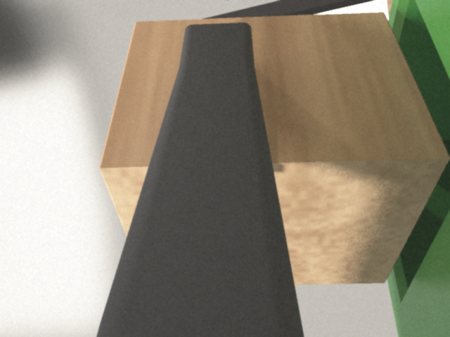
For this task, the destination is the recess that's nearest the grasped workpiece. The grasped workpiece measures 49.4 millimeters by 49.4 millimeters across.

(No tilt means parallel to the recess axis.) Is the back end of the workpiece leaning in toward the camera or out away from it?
toward

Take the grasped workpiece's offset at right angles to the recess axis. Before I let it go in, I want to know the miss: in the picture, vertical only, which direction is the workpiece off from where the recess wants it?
Down

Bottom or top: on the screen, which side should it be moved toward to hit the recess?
top
